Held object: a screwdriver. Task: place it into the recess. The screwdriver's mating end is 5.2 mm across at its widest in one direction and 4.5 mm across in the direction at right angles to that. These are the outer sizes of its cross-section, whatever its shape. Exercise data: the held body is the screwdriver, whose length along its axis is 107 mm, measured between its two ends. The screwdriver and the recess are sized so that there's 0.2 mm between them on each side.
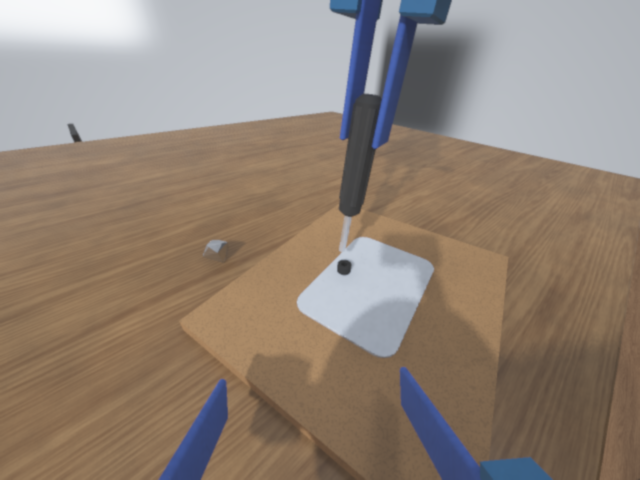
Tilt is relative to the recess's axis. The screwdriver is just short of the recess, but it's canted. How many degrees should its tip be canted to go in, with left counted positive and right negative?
-3.8°
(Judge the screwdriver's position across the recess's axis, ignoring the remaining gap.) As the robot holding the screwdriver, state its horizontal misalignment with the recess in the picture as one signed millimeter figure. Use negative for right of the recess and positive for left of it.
+3.3 mm
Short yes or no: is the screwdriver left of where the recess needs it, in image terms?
Yes
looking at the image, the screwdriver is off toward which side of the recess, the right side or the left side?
the left side
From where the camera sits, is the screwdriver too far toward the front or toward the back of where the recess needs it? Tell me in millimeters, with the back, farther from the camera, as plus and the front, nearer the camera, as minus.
+3.8 mm
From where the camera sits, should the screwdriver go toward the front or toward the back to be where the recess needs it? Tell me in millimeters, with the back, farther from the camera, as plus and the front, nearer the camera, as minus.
-3.8 mm
